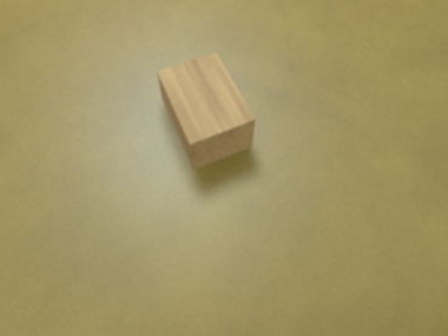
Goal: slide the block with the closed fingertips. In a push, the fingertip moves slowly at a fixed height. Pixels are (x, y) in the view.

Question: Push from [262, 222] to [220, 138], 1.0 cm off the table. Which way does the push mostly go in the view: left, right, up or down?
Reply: up

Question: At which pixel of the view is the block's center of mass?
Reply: [204, 108]

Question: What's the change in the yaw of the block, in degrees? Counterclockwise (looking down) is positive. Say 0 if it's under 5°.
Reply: 0
